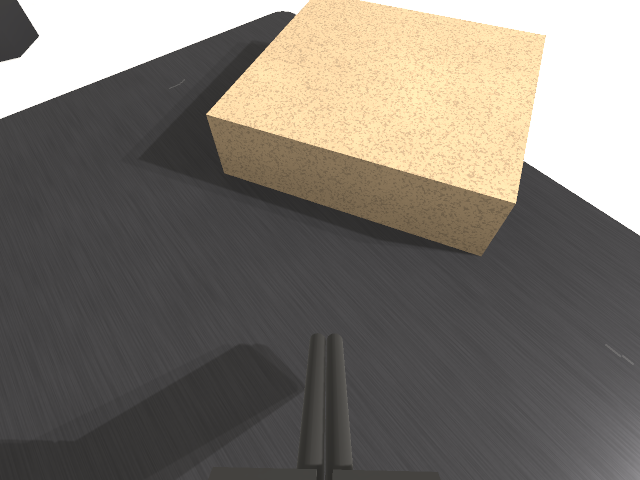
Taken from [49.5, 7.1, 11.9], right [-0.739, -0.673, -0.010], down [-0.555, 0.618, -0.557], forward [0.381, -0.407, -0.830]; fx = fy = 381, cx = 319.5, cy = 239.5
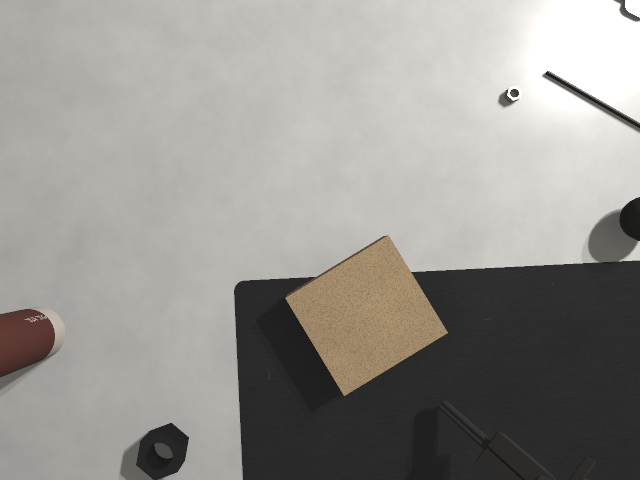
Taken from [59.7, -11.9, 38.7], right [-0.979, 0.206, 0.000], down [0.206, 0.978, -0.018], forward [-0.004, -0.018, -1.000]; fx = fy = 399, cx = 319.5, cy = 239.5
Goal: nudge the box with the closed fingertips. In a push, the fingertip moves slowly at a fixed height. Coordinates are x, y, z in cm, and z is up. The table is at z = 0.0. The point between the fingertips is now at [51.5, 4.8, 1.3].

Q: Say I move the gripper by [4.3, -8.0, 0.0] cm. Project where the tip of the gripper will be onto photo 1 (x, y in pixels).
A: [378, 141]

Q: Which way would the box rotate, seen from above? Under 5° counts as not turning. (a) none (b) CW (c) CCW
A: a

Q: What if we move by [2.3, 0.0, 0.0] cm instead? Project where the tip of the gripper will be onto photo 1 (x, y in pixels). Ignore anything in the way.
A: [269, 309]

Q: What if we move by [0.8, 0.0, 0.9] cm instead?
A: [304, 330]

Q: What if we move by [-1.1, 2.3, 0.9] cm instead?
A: [294, 457]

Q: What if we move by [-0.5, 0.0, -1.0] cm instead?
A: [338, 382]
